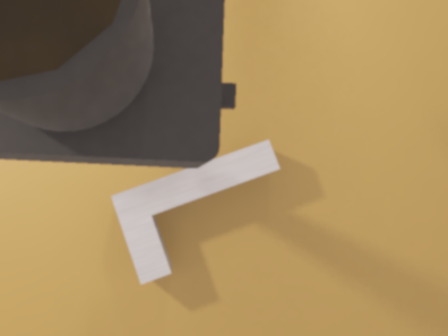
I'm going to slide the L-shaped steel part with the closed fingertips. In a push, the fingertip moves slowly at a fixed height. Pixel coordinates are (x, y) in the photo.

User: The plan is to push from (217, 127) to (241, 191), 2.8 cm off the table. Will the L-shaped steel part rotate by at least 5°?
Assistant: Yes
